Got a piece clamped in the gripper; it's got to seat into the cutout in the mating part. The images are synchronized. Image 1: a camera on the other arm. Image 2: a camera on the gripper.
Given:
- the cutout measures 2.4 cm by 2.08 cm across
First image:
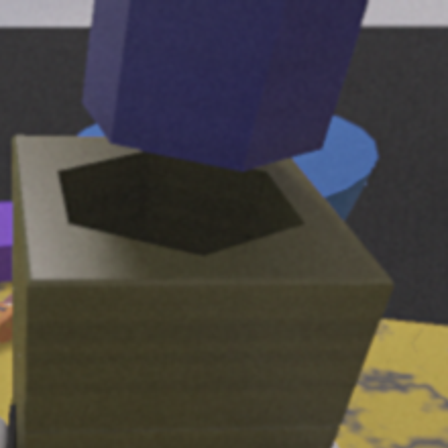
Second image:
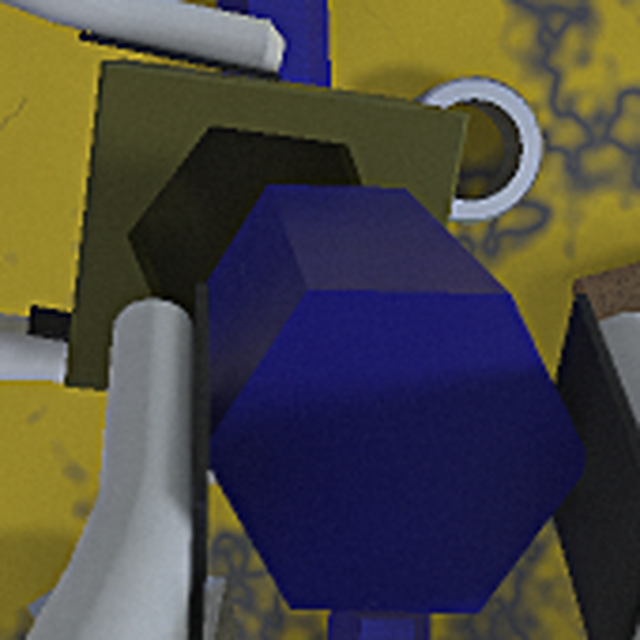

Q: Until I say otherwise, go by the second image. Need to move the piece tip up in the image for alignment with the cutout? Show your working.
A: Leading end at (329, 303), cutout at (261, 254)
Gap along the axis ≈ 4.2 mm
Pushed straight in, it lands at (325, 294)
Its miss has a component of 40.8 px down in the image
Scale that way ≈ 11.24 px/mm
Offset = 40.8 / 11.24 = 3.6 mm
Answer: Yes
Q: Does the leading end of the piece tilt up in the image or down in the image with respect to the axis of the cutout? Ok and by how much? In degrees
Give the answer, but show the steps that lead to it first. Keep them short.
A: Leading end at (329, 303)
30 mm back along its center line: (373, 406)
If it were straight, that would be at (372, 381)
The difference has a component of 24.6 px down in the image
At about 14.81 px/mm, that's 24.6 / 14.81 = 1.7 mm
Its back end leans asin(1.7 / 30) = 3° that way, so its leading end points up in the image
Answer: Up, 3°
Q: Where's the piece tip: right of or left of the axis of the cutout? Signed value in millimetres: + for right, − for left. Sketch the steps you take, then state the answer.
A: Leading end at (329, 303), cutout at (261, 254)
Gap along the axis ≈ 4.2 mm
Pushed straight in, it lands at (325, 294)
Its miss has a component of 64.7 px right
Scale that way ≈ 11.28 px/mm
Offset = 64.7 / 11.28 = 5.7 mm
Answer: +5.7
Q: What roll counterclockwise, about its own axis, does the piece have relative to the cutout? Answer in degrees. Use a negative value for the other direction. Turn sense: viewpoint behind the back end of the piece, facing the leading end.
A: +6
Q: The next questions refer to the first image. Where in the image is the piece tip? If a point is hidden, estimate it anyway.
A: (198, 125)
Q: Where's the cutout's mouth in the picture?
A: (174, 196)
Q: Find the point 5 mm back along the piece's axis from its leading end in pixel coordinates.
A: (210, 66)
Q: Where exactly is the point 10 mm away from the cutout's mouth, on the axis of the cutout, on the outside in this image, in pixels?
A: (192, 76)
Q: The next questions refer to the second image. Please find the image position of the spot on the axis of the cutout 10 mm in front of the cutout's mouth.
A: (267, 271)
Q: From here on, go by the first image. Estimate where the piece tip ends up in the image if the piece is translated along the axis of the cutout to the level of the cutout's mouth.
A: (191, 170)
